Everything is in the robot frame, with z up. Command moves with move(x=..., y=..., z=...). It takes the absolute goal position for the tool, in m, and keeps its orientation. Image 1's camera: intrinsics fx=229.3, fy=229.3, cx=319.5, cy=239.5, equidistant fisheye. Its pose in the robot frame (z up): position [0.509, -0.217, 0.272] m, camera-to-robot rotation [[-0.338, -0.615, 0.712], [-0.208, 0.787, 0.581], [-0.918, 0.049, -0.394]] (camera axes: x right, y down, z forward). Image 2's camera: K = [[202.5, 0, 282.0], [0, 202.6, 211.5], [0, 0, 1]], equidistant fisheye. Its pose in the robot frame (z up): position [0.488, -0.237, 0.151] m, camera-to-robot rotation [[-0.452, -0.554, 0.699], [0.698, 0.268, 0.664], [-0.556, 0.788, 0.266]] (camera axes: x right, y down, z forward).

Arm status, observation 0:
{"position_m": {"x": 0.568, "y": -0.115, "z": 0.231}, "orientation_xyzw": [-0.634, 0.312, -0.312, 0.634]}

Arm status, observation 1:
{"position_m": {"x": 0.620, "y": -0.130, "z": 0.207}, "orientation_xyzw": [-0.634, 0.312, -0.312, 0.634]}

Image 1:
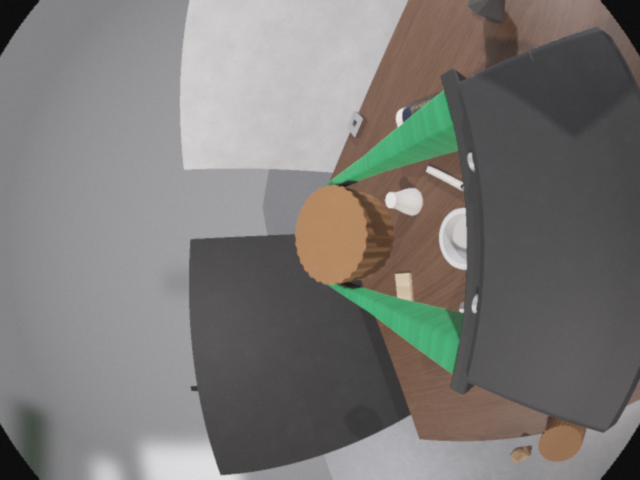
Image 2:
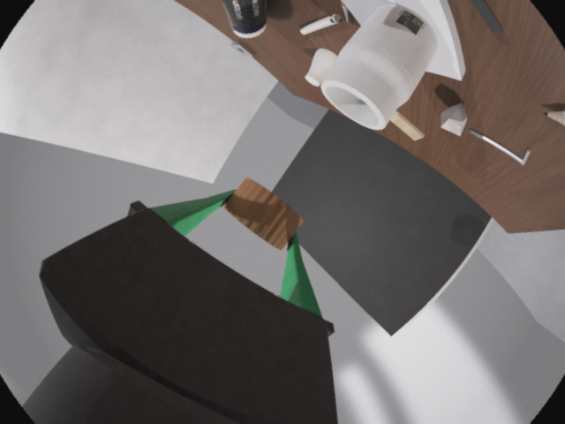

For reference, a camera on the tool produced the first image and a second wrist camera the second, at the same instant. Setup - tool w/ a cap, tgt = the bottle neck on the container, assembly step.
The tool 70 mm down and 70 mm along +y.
move(x=0.620, y=-0.060, z=0.137)
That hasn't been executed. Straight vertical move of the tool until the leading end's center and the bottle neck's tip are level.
move(x=0.620, y=-0.130, z=0.119)
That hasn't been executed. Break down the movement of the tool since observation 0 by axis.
{"x": 0.052, "y": -0.015, "z": -0.024}
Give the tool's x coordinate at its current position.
0.620
